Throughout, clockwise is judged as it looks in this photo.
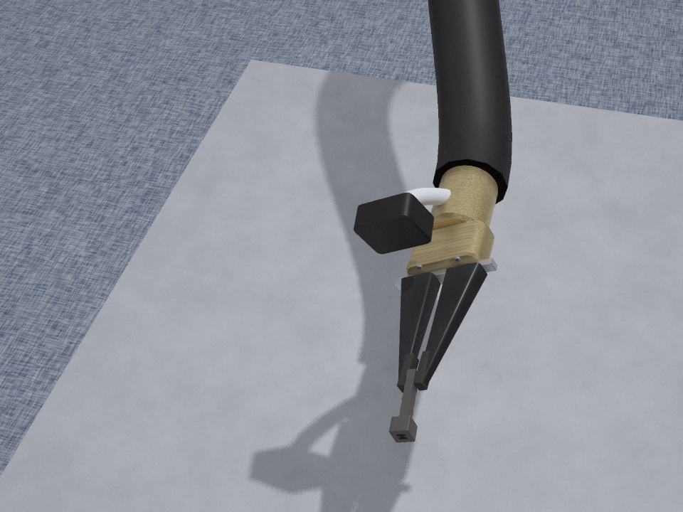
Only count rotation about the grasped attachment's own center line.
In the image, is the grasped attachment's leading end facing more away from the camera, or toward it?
toward
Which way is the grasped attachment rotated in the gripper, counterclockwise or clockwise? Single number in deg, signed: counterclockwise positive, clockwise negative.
-9
